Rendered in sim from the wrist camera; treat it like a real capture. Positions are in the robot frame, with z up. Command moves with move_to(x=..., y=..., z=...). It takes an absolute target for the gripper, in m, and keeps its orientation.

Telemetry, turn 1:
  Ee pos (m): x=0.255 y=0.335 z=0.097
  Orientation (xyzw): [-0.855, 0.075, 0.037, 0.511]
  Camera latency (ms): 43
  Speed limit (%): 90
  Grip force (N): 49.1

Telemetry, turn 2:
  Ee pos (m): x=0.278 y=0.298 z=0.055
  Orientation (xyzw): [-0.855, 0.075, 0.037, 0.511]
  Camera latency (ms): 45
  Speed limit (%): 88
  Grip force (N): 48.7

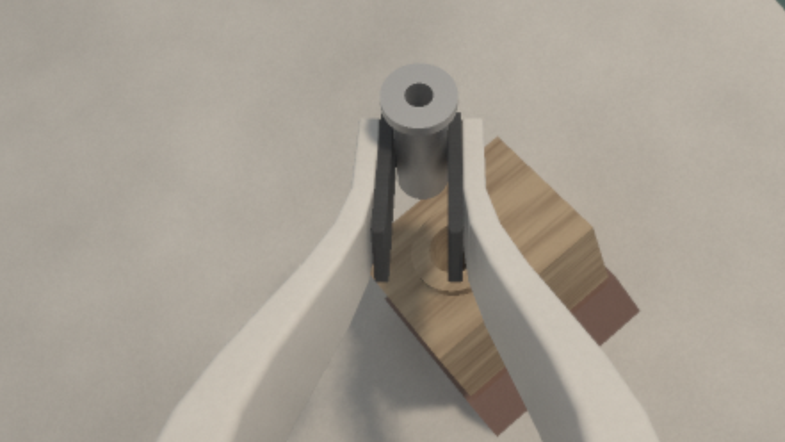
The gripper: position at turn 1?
x=0.255 y=0.335 z=0.097

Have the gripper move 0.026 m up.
move_to(x=0.278, y=0.298, z=0.081)
